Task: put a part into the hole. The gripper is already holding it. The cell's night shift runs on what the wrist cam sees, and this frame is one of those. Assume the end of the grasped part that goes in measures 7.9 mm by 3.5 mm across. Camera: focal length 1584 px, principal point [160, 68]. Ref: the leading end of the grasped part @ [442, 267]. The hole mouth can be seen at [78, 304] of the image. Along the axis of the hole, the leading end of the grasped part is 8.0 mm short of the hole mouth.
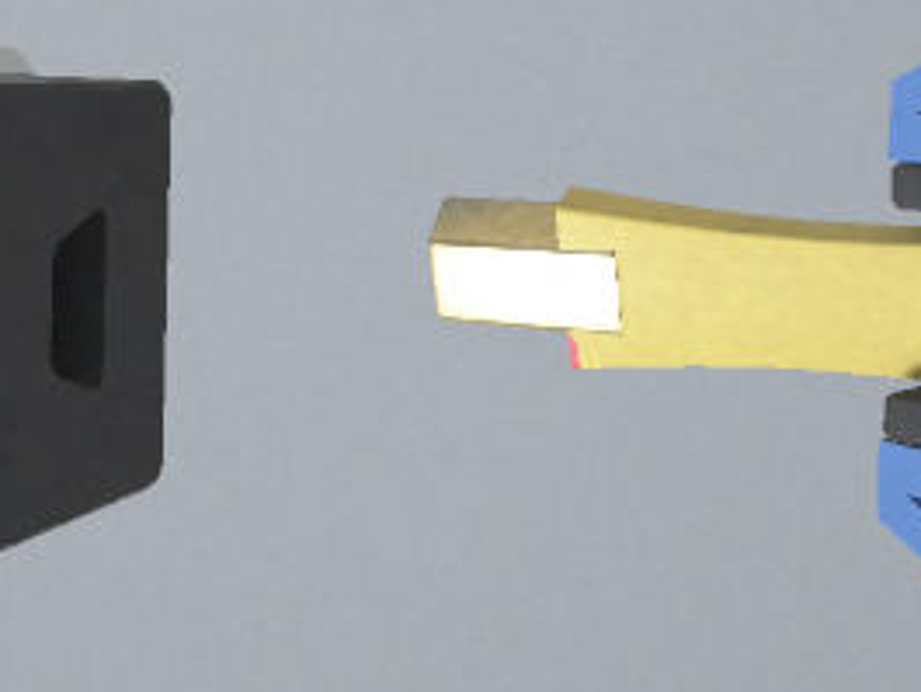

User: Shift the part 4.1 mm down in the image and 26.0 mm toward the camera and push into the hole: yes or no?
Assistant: No. Turn the part 18.5 deg clockwise, as seen from its tail end. Then make that move, and push it straight in.
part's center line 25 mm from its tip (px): [905, 302]
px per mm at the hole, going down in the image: 21.1
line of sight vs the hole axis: 55.9 deg
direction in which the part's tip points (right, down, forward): [-0.86, -0.01, 0.51]
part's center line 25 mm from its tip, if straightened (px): [904, 315]
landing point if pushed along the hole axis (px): [322, 255]
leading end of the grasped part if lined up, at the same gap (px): [223, 323]
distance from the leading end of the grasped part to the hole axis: 26.3 mm
